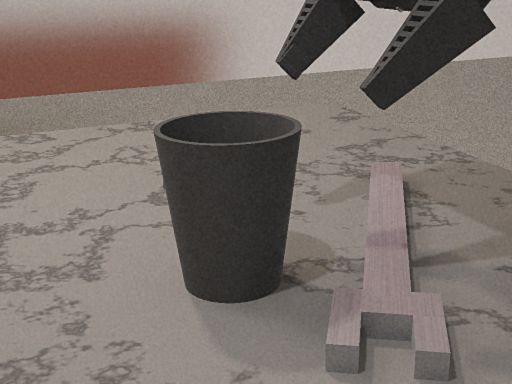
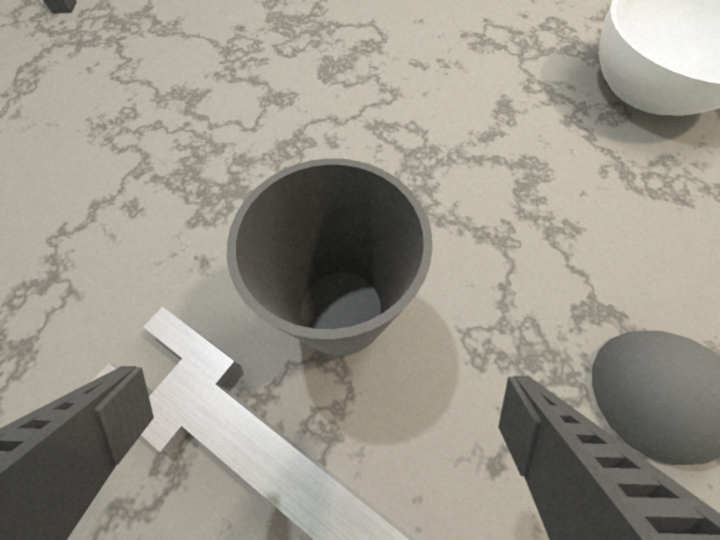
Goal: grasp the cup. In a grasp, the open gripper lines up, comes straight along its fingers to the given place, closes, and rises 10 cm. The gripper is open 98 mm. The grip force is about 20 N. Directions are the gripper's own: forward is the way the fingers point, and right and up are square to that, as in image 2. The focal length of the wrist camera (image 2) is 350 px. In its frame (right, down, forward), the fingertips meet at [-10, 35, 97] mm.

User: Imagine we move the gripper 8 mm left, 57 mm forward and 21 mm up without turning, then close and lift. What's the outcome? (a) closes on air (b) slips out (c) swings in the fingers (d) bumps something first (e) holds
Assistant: e
